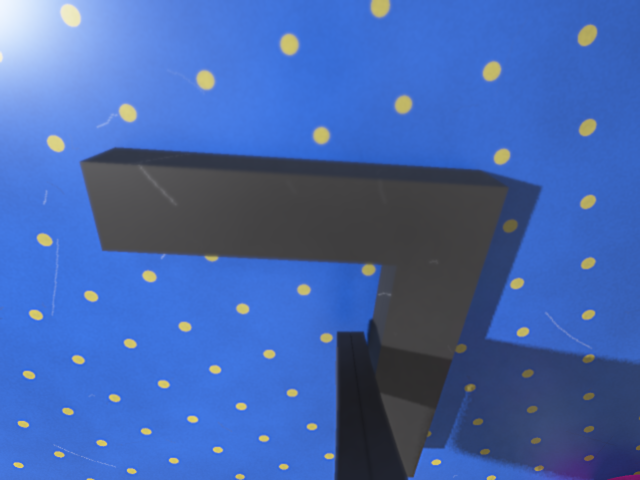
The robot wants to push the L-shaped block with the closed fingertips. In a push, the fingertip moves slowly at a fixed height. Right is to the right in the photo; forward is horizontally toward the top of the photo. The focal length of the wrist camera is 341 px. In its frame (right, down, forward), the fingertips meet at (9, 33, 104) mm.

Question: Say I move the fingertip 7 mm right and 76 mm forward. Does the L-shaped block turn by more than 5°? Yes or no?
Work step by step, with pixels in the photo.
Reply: The push goes from (348, 347) to (396, 65).
In the photo, it goes mostly up.
The center of mass is at (356, 301).
The push's line passes through the center of mass.
Pushing up, through the center of mass, slides it with almost no turn.
Answer: No
